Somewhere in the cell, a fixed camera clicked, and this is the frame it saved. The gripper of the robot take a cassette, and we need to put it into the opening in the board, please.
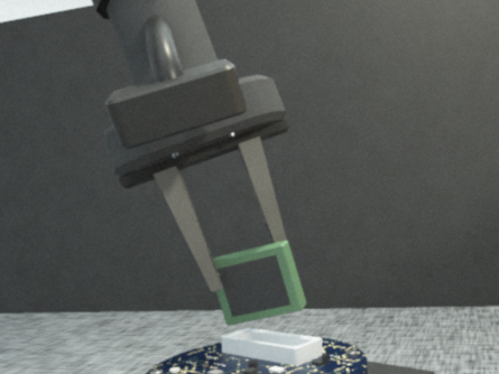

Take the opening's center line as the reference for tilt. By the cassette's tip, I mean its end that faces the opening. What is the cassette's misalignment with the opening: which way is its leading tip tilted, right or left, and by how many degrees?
Right, 13 degrees

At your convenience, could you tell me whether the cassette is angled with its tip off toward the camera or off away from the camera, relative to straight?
Away
